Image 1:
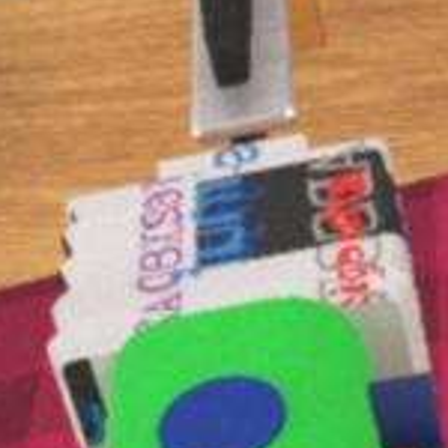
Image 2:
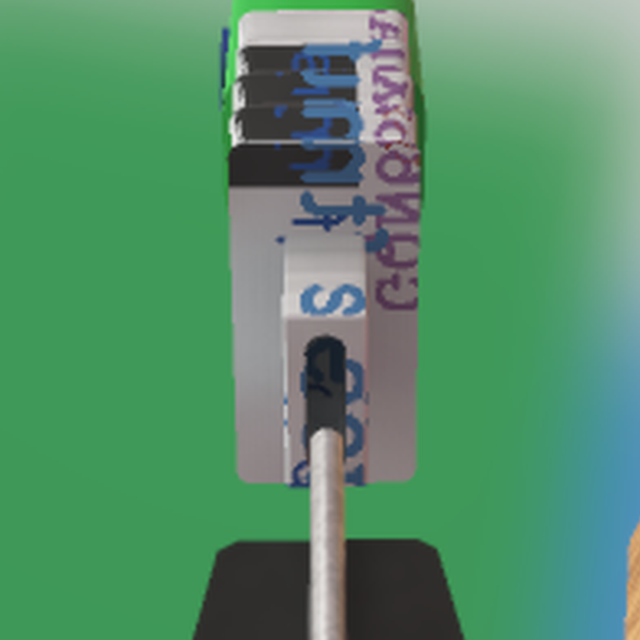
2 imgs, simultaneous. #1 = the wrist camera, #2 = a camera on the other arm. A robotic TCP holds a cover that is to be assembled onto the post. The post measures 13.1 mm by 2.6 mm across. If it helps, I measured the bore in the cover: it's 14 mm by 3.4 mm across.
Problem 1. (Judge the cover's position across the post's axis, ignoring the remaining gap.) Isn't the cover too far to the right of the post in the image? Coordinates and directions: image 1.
No

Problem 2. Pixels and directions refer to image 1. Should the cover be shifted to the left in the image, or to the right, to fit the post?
It should be shifted to the right.
